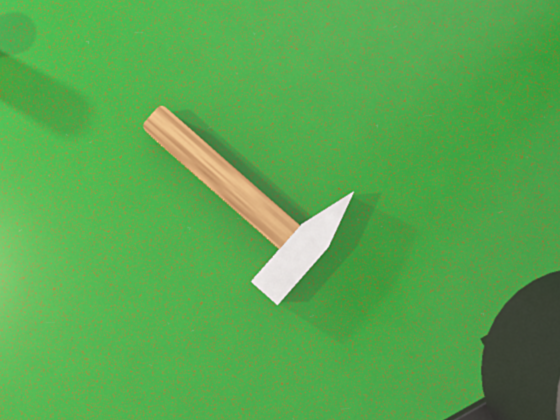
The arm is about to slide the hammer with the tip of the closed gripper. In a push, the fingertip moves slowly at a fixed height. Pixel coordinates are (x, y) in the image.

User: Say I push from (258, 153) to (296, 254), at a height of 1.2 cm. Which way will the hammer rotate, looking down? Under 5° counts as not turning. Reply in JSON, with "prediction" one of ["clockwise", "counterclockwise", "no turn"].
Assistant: {"prediction": "counterclockwise"}
